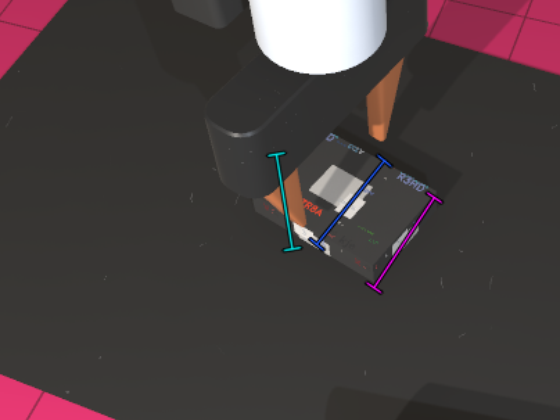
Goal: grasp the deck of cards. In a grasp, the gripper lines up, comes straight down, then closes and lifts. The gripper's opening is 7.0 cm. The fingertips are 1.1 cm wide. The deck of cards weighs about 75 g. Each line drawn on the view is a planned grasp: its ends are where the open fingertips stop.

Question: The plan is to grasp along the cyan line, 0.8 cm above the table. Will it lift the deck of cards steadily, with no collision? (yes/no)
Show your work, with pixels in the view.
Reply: Open fingertips: [276, 154] and [292, 249]
Way in: clear.
The fingers overlap it by 1.0 cm from their tips.
They meet a corner or a slope.
That's too steep for friction to hold.
Answer: no
